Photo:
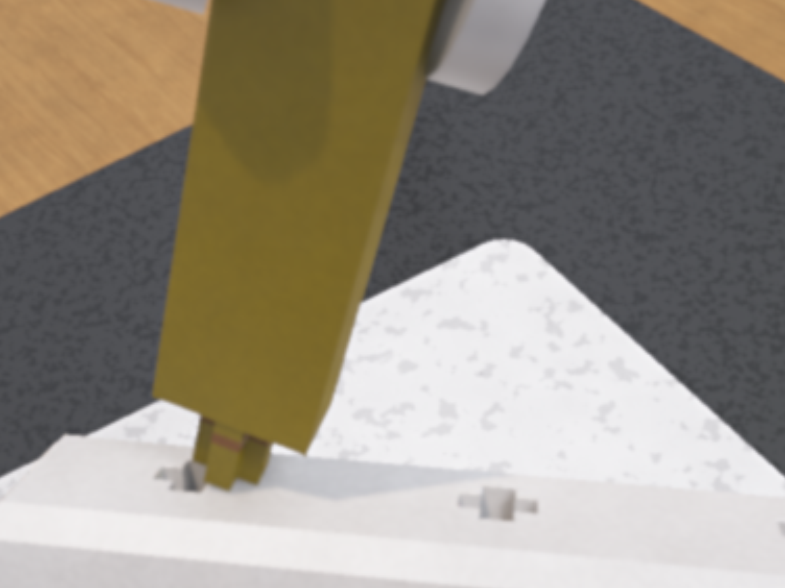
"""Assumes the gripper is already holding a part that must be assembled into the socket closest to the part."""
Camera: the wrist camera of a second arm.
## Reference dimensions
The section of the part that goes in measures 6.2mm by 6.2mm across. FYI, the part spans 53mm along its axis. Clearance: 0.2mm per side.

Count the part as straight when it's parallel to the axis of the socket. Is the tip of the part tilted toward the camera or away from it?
away
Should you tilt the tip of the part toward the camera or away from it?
toward
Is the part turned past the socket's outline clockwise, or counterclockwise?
clockwise
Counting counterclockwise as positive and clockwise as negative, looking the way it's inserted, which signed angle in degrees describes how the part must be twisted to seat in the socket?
6°
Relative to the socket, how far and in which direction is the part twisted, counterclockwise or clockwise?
It's twisted 6° clockwise.
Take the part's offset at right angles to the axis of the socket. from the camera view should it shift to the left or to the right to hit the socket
to the left
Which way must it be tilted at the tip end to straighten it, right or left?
right
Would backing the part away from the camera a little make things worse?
No
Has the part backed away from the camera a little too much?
No
